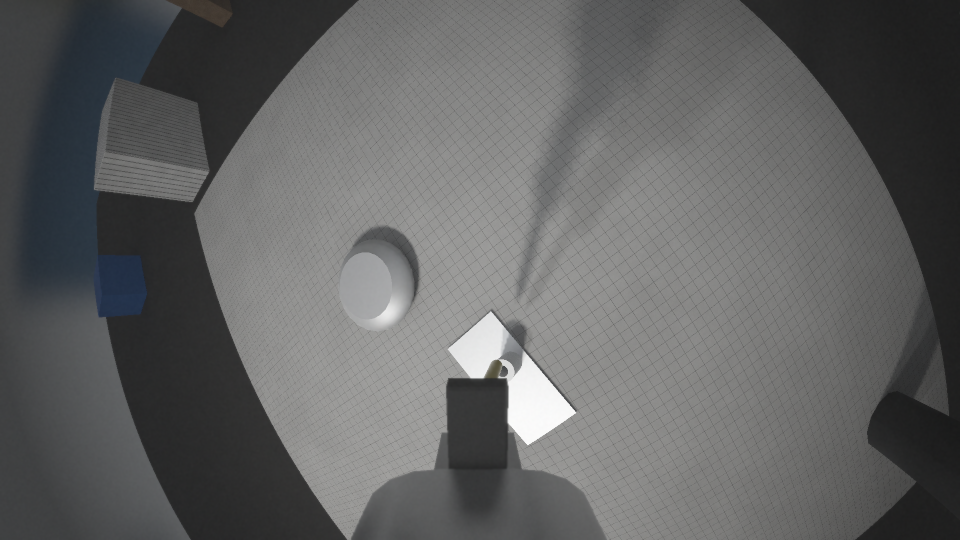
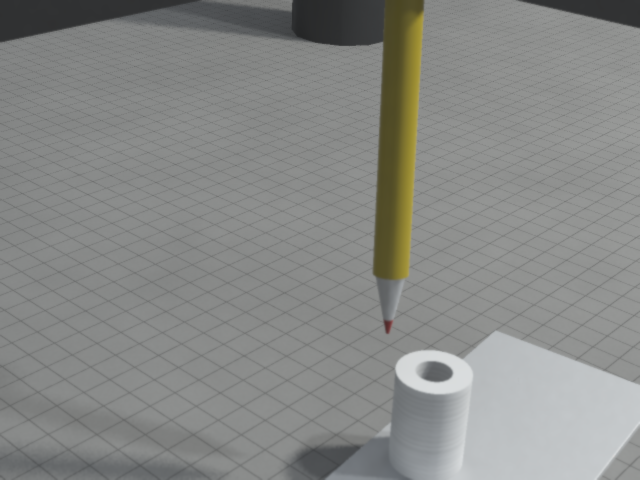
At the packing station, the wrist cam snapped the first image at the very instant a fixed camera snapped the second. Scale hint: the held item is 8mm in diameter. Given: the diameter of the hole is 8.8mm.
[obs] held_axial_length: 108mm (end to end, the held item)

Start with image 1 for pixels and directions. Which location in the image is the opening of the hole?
(502, 371)

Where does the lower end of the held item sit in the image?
(498, 359)

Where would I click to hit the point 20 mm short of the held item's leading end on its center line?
(495, 368)

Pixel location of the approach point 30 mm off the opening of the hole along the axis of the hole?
(489, 384)

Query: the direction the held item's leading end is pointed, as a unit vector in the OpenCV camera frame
[0.17, -0.03, 0.99]

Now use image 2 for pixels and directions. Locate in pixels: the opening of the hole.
(434, 371)

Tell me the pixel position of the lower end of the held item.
(387, 333)

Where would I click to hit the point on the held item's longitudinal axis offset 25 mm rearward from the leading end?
(393, 226)

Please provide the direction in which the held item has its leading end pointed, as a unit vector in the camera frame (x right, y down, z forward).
[-0.03, 0.96, 0.29]

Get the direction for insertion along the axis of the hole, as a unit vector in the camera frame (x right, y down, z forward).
[-0.04, 0.89, 0.45]

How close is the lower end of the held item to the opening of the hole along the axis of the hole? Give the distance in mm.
11 mm

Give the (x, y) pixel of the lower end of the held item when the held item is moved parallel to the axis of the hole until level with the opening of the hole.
(384, 374)

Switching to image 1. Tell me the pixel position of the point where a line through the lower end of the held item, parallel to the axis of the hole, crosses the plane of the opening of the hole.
(503, 355)

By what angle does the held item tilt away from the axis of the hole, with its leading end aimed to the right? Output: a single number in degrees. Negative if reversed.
-10

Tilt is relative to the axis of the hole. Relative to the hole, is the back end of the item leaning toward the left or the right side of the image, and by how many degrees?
Toward the right side, 10 degrees

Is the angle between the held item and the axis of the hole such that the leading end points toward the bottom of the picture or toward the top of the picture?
Up

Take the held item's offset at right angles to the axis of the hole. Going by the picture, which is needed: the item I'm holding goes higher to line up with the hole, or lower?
lower

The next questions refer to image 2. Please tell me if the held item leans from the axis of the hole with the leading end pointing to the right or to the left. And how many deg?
2° right

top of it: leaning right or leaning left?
left

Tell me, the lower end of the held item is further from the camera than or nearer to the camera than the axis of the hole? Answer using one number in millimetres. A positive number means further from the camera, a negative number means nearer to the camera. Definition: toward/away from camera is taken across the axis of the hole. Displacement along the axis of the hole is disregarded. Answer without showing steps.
-3

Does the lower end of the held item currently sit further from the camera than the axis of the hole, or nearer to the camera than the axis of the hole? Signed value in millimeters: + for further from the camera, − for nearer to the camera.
-3
